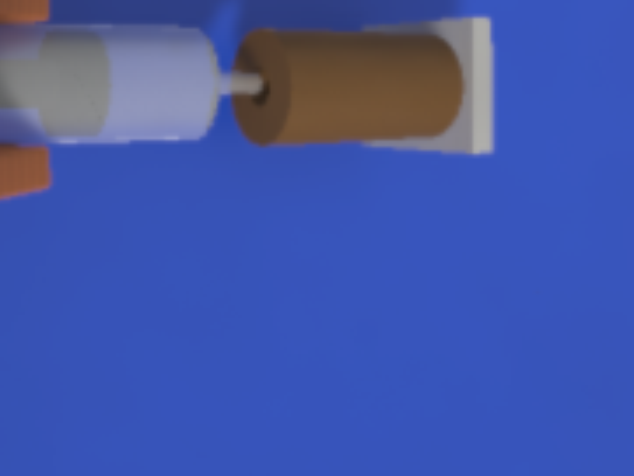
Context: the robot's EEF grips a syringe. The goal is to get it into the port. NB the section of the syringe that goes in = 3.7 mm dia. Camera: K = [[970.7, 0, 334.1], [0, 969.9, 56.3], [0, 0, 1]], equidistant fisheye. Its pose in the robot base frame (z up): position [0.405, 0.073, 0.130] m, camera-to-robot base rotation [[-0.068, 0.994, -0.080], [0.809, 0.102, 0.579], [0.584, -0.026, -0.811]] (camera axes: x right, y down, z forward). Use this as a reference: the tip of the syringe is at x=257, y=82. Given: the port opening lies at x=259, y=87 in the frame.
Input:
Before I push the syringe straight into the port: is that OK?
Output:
Yes. It's lined up and straight, so guide it straight in.
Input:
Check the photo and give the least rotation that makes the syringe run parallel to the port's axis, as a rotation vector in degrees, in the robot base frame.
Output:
[0, 0, 0]
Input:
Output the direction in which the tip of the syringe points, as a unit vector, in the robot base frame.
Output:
[-0.09, 1.00, 0.00]
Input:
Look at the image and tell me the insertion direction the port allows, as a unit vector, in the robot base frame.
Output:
[-0.09, 1.00, 0.00]
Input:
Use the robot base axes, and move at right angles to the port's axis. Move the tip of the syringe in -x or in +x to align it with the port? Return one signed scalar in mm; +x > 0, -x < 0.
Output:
0.8
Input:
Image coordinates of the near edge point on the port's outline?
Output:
x=269, y=87
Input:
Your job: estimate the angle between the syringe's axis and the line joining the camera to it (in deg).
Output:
59 deg
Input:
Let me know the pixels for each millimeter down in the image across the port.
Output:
6.2
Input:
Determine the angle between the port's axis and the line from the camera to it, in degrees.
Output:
59 deg
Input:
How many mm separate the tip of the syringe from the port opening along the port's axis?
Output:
0.8 mm
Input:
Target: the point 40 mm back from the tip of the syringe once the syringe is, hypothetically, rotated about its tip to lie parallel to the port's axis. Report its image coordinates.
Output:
x=14, y=83
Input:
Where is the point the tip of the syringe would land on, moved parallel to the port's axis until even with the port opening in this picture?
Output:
x=261, y=82
